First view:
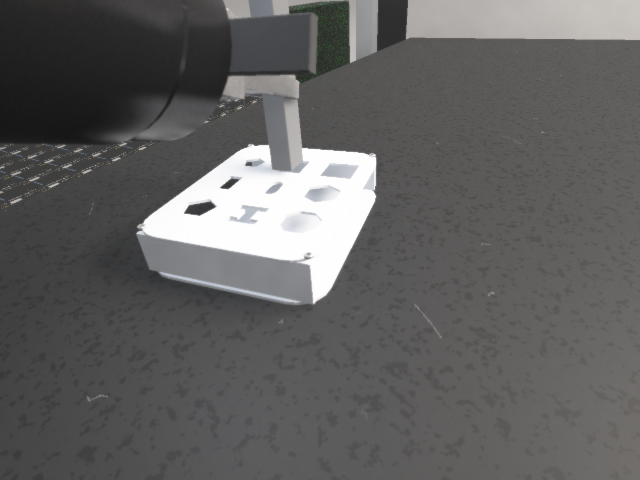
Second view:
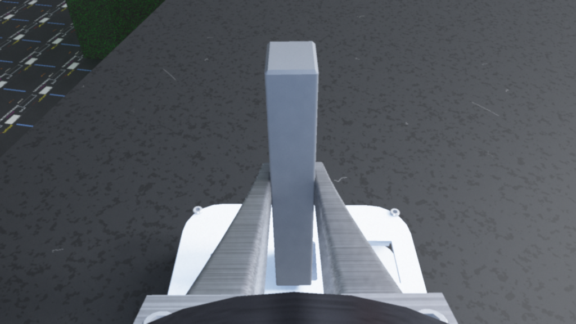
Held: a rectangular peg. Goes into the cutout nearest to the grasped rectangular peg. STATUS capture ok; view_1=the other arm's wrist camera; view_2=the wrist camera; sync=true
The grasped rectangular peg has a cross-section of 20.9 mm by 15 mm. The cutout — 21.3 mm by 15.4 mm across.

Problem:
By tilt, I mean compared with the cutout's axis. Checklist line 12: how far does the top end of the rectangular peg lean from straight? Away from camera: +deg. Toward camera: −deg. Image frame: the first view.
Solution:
3°
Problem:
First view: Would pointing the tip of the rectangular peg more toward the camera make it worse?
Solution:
Yes
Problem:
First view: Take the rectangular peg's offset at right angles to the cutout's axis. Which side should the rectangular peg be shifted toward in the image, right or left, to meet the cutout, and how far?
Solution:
Right, 4.7 mm
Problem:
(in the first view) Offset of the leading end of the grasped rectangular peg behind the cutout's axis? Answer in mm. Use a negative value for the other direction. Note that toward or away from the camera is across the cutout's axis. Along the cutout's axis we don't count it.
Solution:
-3.5
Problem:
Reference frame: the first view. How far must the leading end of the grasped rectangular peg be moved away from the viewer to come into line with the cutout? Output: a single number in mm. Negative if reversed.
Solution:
3.5
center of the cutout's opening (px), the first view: (294, 166)
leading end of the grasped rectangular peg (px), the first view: (288, 165)
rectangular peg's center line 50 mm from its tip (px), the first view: (279, 89)
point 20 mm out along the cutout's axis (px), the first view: (292, 138)
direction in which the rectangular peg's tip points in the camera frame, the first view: [0.07, 0.86, 0.51]
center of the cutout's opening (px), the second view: (299, 260)
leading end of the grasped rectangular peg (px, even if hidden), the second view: (293, 266)
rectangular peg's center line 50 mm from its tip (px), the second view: (292, 181)
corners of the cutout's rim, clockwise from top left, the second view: (282, 240), (315, 241), (317, 280), (282, 280)
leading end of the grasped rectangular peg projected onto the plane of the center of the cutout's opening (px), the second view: (293, 269)
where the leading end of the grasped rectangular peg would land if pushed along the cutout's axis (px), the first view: (288, 168)
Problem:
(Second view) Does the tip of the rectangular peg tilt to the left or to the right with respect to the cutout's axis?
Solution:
right
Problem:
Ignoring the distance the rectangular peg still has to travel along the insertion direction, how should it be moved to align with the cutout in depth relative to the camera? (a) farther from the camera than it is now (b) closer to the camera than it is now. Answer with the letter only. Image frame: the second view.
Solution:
a
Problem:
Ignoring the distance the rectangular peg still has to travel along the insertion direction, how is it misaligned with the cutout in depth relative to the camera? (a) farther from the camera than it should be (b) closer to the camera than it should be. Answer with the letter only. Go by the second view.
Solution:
b
